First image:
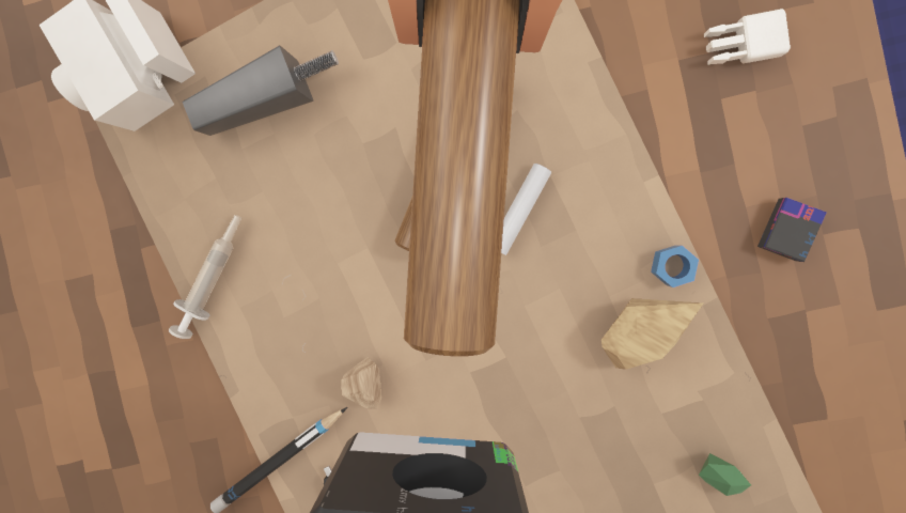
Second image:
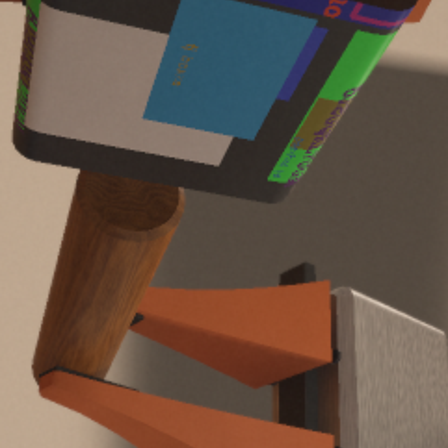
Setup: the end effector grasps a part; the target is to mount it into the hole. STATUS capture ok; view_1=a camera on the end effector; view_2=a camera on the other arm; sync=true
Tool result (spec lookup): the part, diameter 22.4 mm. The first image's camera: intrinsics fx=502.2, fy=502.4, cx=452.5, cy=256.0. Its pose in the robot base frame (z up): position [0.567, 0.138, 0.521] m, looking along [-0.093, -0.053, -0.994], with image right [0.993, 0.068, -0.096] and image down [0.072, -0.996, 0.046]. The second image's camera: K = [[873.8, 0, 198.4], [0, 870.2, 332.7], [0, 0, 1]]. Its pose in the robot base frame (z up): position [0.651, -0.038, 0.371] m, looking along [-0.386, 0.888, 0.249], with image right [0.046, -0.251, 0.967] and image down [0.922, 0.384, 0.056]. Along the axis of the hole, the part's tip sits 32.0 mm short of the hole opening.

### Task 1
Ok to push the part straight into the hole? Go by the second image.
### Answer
Yes. It's lined up and straight, so push it straight in.
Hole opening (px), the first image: (439, 473)
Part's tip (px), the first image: (448, 346)
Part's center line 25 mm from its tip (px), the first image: (455, 244)
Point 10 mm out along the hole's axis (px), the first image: (442, 434)
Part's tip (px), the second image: (132, 189)
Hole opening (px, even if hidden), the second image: (168, 87)
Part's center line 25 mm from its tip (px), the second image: (111, 247)
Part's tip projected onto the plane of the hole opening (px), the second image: (168, 88)
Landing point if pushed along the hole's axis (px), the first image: (440, 473)
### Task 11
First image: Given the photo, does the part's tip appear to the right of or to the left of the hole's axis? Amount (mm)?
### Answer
0.1 mm right
